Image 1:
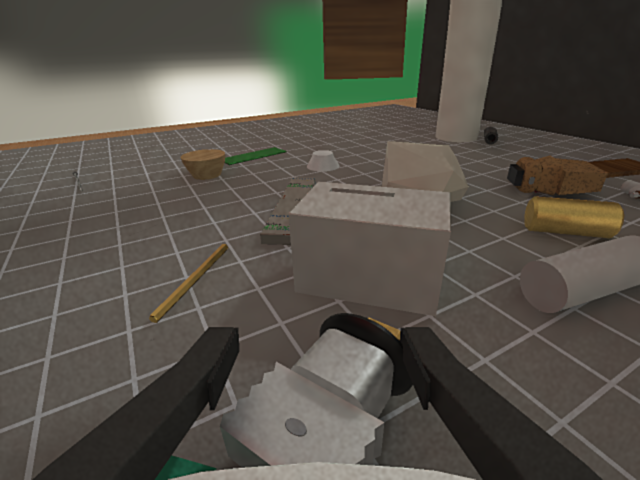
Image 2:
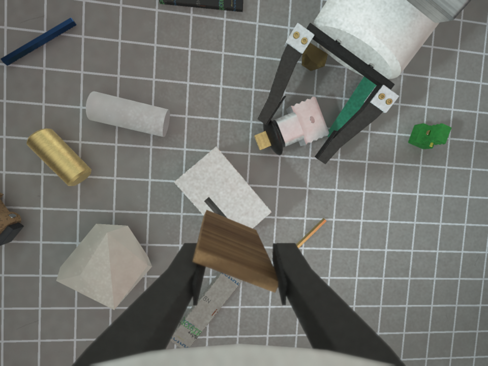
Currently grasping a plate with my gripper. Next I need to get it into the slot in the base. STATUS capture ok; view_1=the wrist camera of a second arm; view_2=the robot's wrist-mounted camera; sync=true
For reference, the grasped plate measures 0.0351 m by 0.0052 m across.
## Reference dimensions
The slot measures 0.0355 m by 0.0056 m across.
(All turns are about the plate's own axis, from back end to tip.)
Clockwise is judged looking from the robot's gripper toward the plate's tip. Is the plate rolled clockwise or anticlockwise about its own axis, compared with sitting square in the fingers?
Clockwise
